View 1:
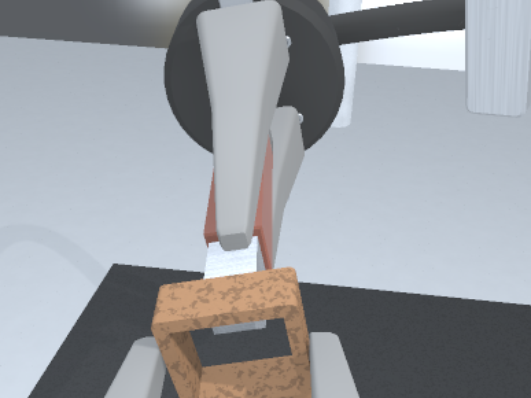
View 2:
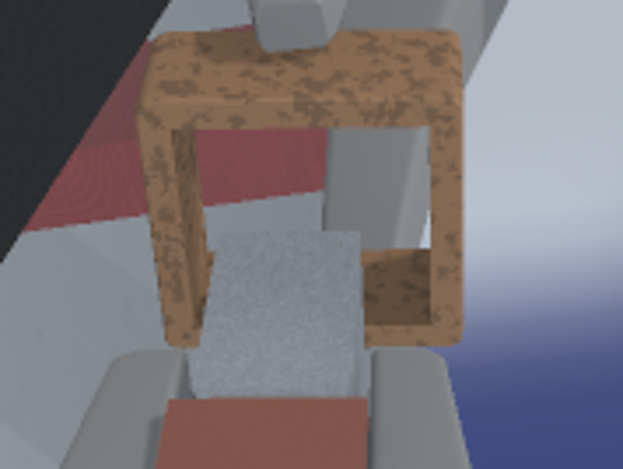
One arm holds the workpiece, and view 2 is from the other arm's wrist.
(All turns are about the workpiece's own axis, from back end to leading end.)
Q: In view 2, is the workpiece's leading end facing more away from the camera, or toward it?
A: toward

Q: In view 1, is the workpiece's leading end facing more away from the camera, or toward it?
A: away

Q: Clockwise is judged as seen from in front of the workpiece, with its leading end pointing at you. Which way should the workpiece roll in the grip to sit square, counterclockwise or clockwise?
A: counterclockwise

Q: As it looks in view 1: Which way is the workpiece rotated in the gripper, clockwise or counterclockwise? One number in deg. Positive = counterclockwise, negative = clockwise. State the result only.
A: 8
